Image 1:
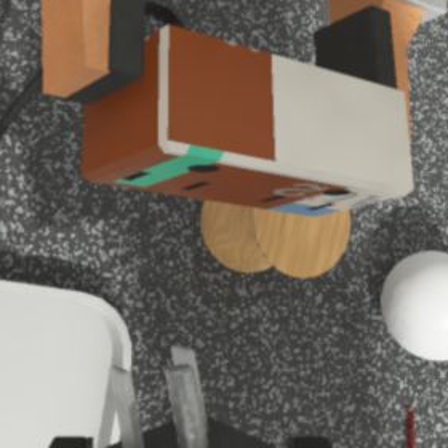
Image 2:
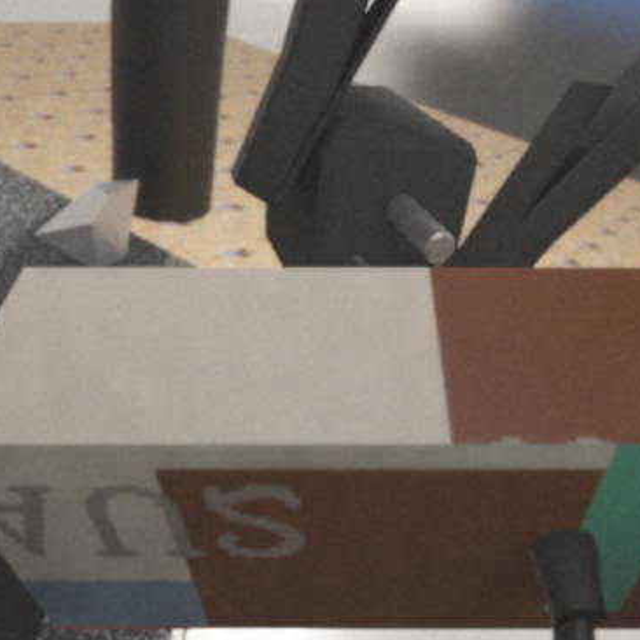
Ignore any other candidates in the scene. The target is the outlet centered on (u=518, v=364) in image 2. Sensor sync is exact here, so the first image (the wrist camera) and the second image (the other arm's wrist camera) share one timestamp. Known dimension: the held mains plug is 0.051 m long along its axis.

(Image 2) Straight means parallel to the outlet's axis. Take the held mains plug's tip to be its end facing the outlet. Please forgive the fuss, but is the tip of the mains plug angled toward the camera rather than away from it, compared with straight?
Yes

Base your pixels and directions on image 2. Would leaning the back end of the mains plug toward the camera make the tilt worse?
No

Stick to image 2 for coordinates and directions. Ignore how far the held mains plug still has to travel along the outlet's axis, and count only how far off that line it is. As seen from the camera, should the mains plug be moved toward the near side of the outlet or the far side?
near

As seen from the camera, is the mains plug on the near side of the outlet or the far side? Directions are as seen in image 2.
far

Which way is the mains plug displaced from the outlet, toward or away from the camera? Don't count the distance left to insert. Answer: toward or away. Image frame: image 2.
away

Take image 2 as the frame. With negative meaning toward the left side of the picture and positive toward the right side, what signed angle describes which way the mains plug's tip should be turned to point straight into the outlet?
-20.4°

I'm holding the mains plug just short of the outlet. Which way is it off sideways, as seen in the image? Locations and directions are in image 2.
Left.

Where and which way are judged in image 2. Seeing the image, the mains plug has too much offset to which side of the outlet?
The left
